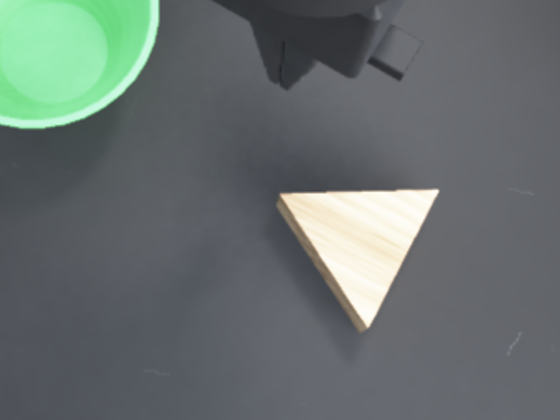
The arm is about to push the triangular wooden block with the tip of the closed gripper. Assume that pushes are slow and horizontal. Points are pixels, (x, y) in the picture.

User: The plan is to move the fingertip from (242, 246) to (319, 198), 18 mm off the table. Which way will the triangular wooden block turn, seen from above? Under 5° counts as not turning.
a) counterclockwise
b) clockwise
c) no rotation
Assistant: b

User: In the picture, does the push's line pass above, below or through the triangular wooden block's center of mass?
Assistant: Above it

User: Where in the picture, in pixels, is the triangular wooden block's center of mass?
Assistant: (358, 241)

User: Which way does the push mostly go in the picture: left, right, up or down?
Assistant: right
